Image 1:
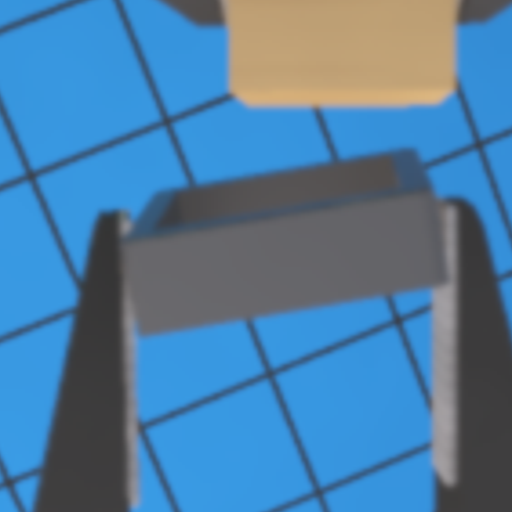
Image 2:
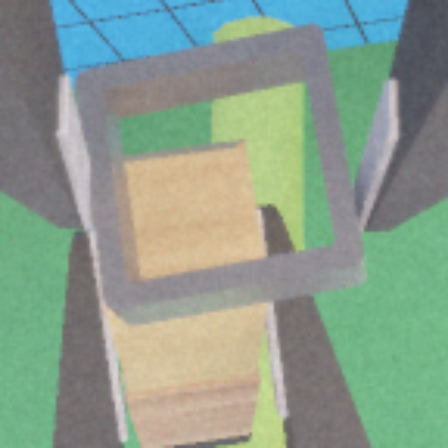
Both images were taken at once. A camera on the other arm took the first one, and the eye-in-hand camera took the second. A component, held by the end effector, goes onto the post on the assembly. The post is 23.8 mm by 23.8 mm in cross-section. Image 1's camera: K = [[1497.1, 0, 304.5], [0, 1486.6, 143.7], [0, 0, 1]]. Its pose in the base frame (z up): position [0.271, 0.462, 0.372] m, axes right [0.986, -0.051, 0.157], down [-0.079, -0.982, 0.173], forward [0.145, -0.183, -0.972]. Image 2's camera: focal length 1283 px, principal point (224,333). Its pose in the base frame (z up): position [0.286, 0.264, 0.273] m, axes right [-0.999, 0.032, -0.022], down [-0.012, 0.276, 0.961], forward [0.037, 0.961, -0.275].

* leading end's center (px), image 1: (280,189)
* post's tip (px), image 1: (341,95)
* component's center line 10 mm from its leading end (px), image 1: (295,273)
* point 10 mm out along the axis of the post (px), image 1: (342,182)
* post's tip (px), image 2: (176,220)
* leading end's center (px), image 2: (226,190)
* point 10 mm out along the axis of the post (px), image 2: (174,196)
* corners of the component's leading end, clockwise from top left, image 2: (92,101), (327,54), (369,284), (123,328)
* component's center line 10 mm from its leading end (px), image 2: (215,166)
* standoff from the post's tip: 11 mm
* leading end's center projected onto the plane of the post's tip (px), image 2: (225,216)
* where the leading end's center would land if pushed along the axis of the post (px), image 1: (278,96)

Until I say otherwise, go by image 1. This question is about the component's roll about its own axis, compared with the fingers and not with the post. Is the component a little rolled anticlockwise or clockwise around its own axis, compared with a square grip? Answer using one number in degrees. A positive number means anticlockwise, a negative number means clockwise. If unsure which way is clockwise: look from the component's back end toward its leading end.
9

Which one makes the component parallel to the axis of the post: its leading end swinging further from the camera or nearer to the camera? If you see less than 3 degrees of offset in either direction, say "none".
none

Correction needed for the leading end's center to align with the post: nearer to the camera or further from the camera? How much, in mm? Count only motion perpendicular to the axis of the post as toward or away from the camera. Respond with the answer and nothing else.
0 mm

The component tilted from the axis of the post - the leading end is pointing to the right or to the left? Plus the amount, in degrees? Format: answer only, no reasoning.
left, 9 degrees

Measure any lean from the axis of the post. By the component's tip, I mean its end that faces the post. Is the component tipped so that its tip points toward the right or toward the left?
Its tip points toward the left.
